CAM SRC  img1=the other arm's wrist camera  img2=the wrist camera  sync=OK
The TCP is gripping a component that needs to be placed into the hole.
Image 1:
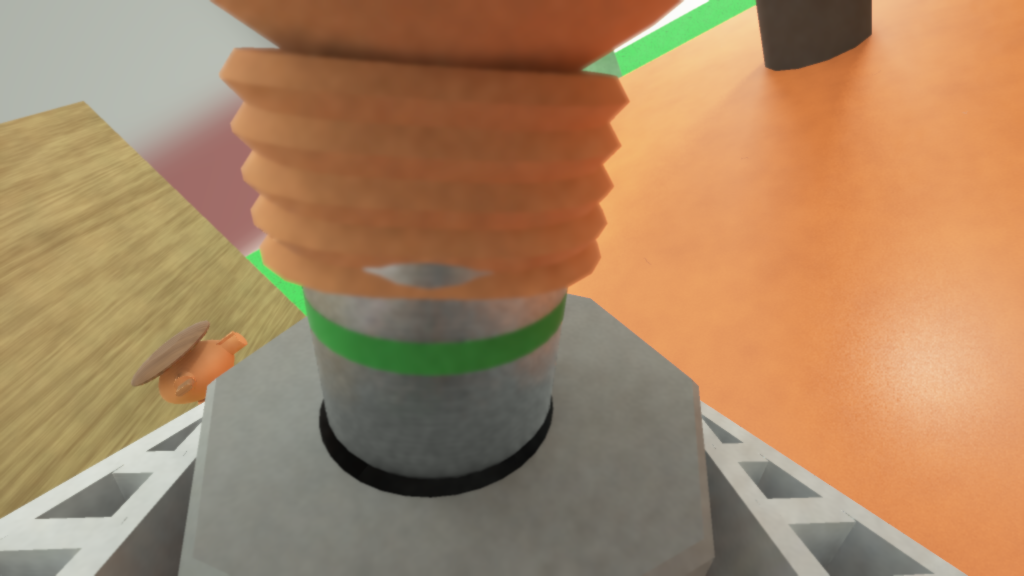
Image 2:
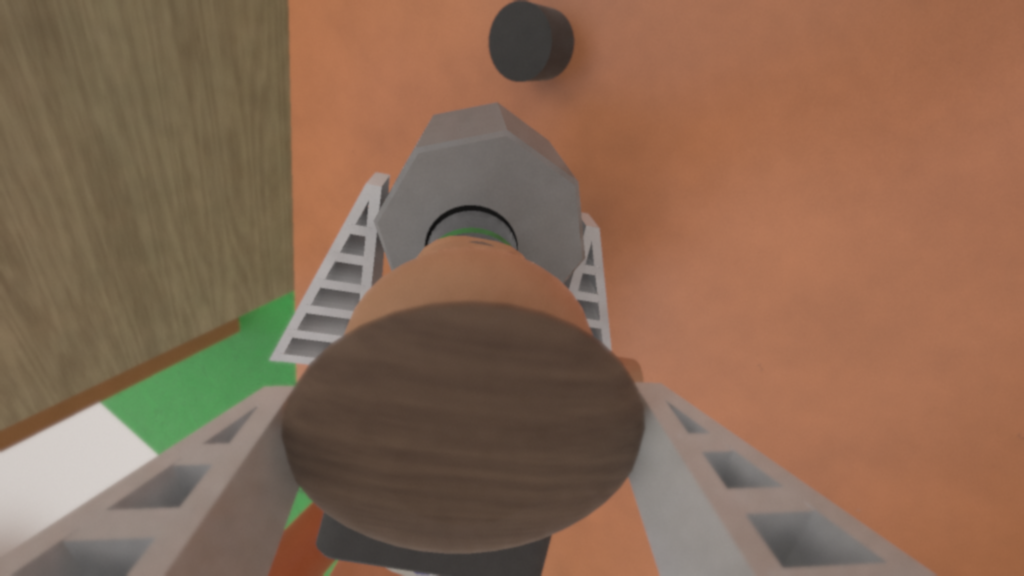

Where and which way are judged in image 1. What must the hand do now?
It's lined up and straight, so push it straight in.
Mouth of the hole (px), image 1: [441, 395]
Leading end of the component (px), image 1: [443, 390]
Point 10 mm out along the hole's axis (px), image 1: [440, 332]
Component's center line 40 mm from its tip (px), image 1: [438, 34]
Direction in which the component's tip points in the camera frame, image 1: [-0.07, 0.88, 0.48]
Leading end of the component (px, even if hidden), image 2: [472, 251]
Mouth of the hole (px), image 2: [471, 249]
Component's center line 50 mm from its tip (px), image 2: [471, 351]
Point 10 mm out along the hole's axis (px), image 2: [471, 263]
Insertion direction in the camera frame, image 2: [-0.07, -0.50, 0.86]
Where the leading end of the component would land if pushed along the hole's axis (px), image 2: [472, 250]
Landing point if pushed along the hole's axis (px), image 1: [443, 396]
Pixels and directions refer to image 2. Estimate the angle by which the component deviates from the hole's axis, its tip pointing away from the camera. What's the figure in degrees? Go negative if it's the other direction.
0
